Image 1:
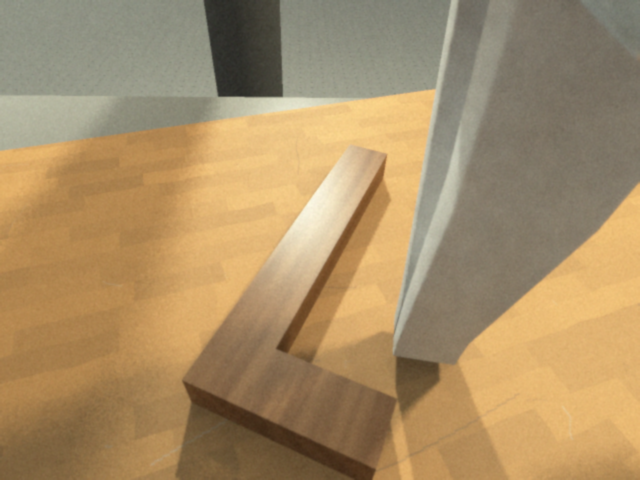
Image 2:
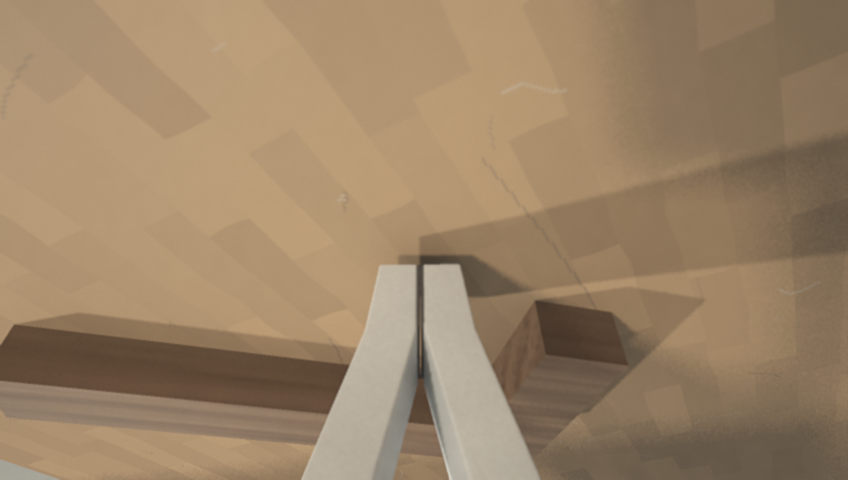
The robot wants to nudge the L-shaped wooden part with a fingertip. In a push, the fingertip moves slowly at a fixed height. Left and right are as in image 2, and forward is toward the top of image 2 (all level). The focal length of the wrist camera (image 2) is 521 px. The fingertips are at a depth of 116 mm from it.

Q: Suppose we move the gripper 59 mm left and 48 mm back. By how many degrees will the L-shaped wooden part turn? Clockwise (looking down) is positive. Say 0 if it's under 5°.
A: -19

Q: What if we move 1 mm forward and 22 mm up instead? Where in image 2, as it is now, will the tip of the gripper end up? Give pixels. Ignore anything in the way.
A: (420, 385)
